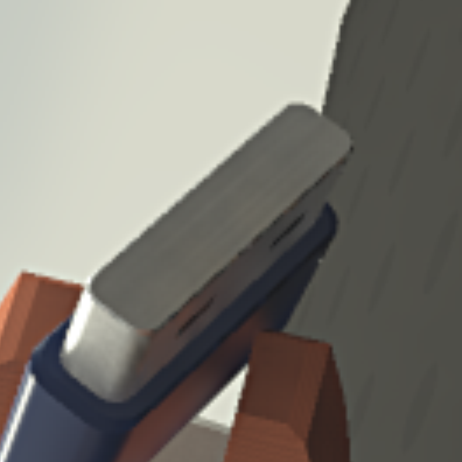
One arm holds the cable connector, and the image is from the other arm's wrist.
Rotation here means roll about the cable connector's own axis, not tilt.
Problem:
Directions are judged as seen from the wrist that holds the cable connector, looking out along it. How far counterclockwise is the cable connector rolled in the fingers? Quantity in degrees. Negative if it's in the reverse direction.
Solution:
23.8
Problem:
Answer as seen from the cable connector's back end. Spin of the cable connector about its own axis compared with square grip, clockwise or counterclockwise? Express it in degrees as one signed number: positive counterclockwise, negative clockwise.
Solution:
23.8
